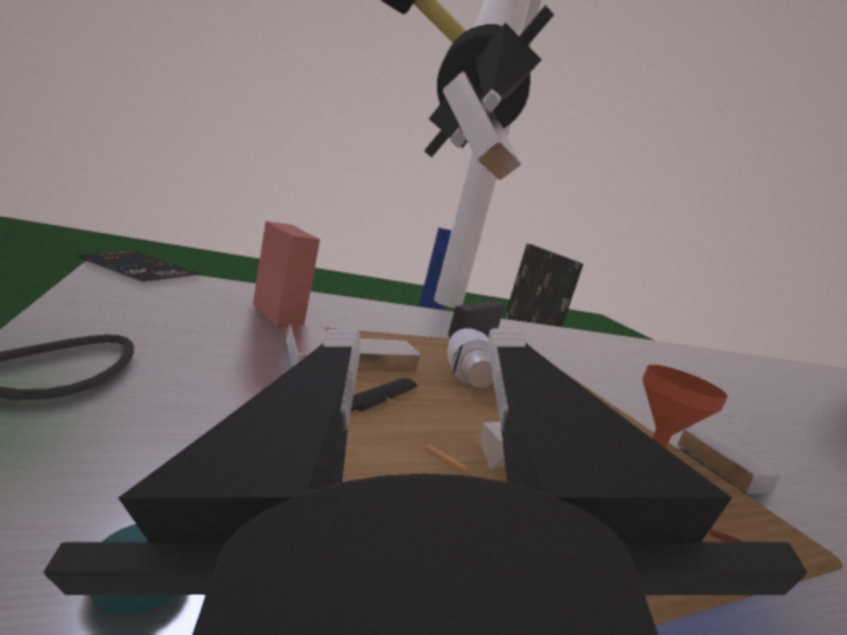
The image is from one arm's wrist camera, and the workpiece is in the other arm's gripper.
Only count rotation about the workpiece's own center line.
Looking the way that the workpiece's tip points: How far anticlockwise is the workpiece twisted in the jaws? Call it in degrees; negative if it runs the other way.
13

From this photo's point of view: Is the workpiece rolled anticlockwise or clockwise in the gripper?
clockwise
